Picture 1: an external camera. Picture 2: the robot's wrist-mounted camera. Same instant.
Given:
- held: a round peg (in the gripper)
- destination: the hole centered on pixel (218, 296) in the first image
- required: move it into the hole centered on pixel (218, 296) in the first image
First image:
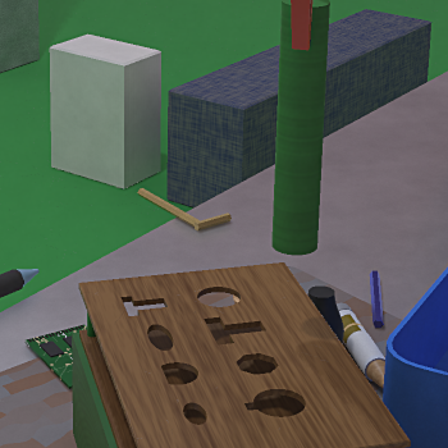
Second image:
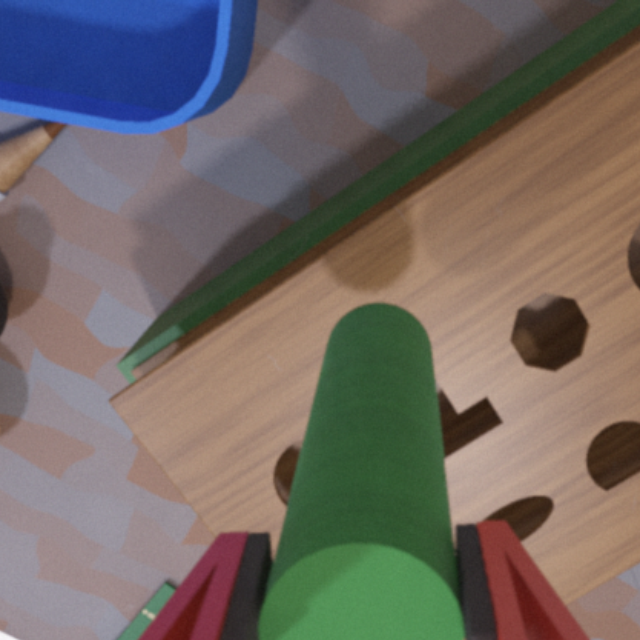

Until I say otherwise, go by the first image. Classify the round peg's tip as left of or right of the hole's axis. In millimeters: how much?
33.0 mm right
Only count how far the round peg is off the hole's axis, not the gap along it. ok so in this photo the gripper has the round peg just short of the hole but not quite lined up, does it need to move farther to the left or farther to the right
farther to the left
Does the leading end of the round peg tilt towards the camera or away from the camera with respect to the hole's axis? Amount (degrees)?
0.7° towards
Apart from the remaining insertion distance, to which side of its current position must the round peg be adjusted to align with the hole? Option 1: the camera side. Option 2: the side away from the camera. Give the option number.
2
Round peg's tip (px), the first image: [294, 245]
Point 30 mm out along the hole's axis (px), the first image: [220, 236]
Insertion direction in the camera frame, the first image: [-0.03, 0.95, 0.30]
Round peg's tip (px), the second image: [379, 356]
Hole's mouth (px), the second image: [316, 479]
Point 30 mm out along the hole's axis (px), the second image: [308, 529]
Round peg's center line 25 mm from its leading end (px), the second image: [376, 393]
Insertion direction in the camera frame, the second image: [-0.02, -0.41, 0.91]
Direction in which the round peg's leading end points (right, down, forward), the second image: [-0.01, -0.41, 0.91]
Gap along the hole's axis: 38.4 mm
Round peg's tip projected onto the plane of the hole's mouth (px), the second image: [379, 311]
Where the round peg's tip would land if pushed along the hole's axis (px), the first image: [291, 325]
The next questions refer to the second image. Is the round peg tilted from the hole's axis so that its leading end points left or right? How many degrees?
0.7° right
